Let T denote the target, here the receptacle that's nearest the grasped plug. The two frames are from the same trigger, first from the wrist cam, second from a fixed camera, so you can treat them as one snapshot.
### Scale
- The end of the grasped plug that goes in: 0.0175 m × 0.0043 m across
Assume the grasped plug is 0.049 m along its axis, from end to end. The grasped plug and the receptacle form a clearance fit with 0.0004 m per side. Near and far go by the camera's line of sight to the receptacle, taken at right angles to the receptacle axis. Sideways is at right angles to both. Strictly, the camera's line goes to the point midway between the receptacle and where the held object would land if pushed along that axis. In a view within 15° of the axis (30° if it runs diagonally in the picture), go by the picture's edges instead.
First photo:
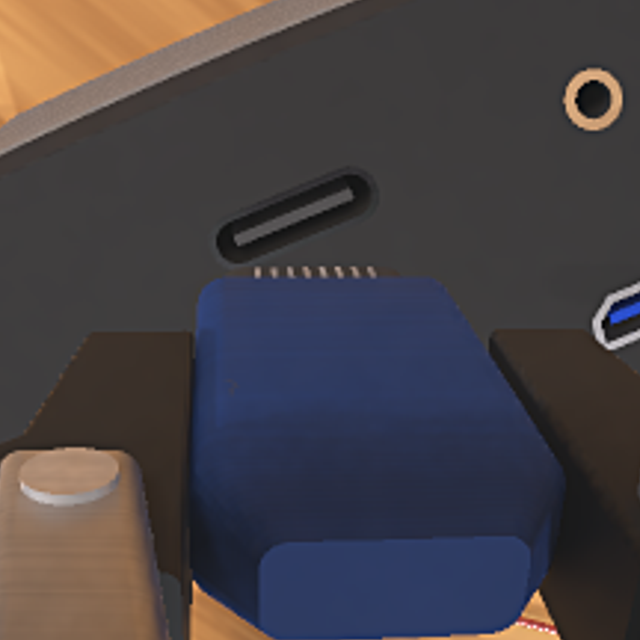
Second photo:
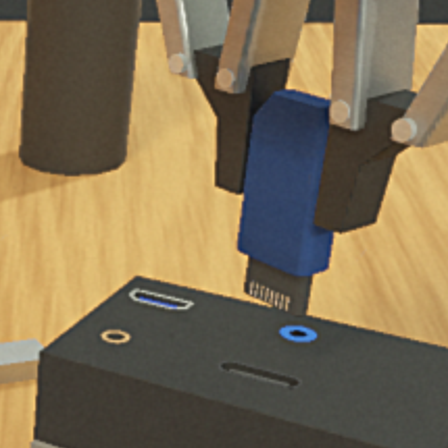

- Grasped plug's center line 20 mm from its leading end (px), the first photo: [335, 369]
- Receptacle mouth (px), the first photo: [294, 219]
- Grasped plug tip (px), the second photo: [274, 302]
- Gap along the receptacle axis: 18 mm

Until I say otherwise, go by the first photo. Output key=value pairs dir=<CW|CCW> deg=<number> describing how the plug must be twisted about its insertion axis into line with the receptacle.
dir=CCW deg=23.1

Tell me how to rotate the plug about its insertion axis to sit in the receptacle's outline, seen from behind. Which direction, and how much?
Counterclockwise, 23.1 degrees
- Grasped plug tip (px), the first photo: [312, 287]
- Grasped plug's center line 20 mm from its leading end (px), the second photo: [286, 223]

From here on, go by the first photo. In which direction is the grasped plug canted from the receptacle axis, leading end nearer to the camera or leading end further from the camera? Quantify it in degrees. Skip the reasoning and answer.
0.0°
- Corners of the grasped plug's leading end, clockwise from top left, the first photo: [220, 266], [404, 266], [401, 308], [220, 309]

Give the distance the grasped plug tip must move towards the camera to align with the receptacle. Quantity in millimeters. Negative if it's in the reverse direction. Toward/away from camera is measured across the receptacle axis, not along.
2

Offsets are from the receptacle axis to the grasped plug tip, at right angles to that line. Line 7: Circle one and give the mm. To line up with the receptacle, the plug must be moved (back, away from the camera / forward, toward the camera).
Forward, toward the camera, 2 mm
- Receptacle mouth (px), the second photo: [259, 374]
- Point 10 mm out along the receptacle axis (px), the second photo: [264, 337]
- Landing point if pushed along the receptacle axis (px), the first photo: [298, 237]
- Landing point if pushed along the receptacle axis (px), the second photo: [263, 371]

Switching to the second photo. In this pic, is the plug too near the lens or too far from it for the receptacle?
Too far

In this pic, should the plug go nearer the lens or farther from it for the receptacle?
Nearer
